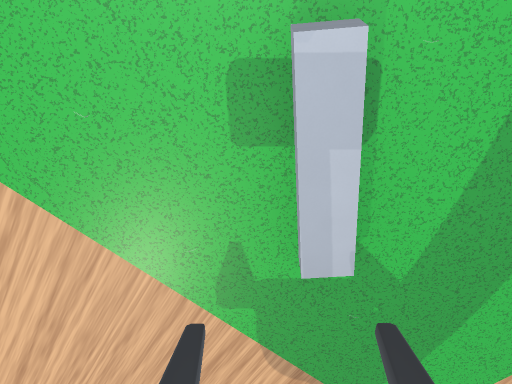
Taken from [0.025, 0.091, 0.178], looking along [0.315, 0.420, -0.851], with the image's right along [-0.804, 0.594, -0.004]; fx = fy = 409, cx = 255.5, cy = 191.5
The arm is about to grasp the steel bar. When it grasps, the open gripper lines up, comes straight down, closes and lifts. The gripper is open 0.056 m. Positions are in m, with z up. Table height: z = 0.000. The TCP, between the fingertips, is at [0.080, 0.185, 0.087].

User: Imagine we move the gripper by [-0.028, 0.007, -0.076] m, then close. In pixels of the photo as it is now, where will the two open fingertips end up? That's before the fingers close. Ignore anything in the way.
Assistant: [276, 183] and [395, 183]

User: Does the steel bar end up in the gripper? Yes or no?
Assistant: Yes

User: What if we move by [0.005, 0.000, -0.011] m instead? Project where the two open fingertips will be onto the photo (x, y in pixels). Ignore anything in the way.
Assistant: [198, 308] and [356, 308]

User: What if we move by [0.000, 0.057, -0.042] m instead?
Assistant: [292, 322] and [410, 322]

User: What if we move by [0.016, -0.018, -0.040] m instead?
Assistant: [156, 239] and [294, 239]

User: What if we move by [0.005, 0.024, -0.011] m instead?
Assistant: [238, 346] and [385, 345]

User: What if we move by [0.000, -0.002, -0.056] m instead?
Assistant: [215, 223] and [342, 222]

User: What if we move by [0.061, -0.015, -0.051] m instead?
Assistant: [95, 274] and [215, 273]
